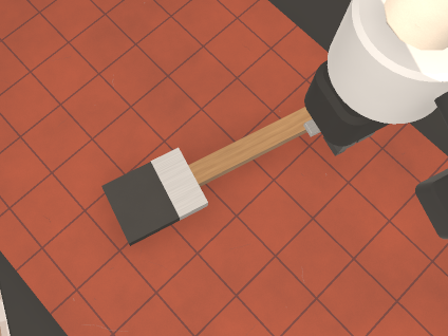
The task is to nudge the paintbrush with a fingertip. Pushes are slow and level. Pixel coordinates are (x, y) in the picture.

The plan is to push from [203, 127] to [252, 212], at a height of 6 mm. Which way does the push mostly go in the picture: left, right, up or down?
down

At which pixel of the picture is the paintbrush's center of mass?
[197, 174]

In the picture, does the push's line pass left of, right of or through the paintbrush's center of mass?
Right of it

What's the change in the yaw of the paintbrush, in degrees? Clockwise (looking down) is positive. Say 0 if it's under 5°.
42
